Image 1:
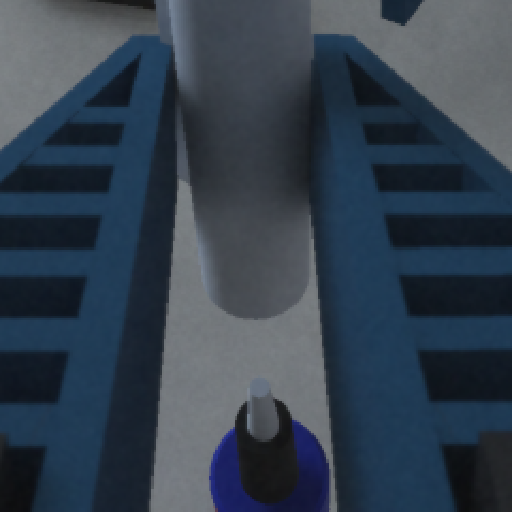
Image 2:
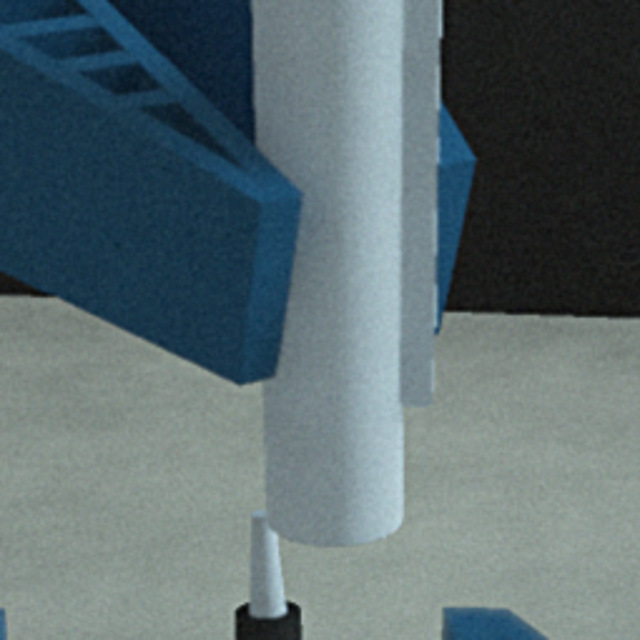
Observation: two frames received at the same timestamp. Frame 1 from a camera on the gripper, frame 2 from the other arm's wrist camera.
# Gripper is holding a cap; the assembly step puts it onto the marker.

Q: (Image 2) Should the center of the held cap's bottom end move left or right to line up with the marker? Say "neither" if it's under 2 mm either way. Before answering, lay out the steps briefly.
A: Lower end at [333, 522], marker at [262, 513]
Gap along the axis ≈ 1.9 mm
Pushed straight on, it lands at [334, 544]
Its miss has a component of 70.8 px right
Scale that way ≈ 12.24 px/mm
Offset = 70.8 / 12.24 = 5.8 mm
Final answer: Left
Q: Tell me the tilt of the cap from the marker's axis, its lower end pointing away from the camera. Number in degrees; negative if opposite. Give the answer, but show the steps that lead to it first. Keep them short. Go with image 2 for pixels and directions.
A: Lower end at [333, 522]
30 mm back along its center line: [330, 135]
If it were straight, that would be at [319, 132]
The difference has a component of 2.9 px closer to the camera
At about 1.31 px/mm, that's 2.9 / 1.31 = 2.2 mm
Its back end leans asin(2.2 / 30) = 4° that way, so its lower end points farther from the camera
Final answer: 4
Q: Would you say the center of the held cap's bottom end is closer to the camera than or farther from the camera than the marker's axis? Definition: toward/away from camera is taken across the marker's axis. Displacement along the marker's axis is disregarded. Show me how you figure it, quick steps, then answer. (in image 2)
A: Image 2: lower end at [333, 522], marker at [262, 513]
Image 1: lower end at [255, 272], marker at [259, 387]
Let g be the gap along the axis, d the offset away from image 2's camera, and s the offset to the right in image 2
s ≈ 5.8 mm
In image 2 it looks -1.0 mm out along the axis: 0.95 g + 0.31 d - 0.01 s = -1.0
In image 1 it looks 10.5 mm out along the axis: 0.39 g - 0.73 d + 0.57 s = 10.5
Solving: g = 1.9 mm, d = -8.8 mm
Final answer: Closer
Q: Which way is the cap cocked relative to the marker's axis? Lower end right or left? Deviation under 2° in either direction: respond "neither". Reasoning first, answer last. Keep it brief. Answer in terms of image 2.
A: Lower end at [333, 522]
30 mm back along its center line: [330, 135]
If it were straight, that would be at [319, 132]
The difference has a component of 10.2 px right
At about 13.9 px/mm, that's 10.2 / 13.9 = 0.7 mm
Its back end leans asin(0.7 / 30) = 1° that way, so its lower end points left
Final answer: neither
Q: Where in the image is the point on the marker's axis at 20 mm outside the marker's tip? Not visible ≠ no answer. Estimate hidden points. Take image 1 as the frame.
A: [247, 280]
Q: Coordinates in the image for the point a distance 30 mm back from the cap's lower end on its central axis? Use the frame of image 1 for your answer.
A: [243, 56]
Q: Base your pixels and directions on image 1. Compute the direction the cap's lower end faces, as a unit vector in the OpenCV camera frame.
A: [0.04, 0.74, 0.67]
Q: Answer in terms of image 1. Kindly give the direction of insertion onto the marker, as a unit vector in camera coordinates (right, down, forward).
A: [0.05, 0.69, 0.72]
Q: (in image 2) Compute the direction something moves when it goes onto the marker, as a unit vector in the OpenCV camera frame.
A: [0.05, 0.94, 0.33]
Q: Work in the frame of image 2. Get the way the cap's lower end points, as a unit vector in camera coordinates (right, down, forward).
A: [0.03, 0.92, 0.40]
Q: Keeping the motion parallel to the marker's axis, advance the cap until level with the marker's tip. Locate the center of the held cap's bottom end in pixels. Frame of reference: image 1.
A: [256, 281]
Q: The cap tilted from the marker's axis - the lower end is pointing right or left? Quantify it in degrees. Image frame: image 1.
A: Left, 1°
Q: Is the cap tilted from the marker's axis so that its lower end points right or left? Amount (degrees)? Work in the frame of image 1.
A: Left, 1°
